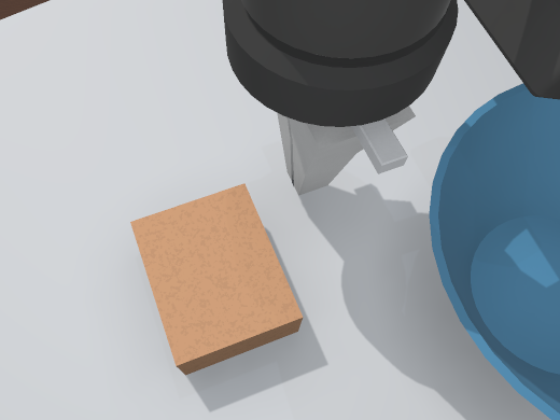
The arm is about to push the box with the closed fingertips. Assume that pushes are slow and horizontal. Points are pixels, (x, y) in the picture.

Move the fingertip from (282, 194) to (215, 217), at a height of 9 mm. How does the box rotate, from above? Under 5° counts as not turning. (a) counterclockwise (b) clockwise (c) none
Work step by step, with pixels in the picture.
In the picture, it goes mostly left.
The center of mass is at (215, 277).
The push's line passes above the center of mass.
Pushing left, above the center of mass, turns it counterclockwise.
Answer: a
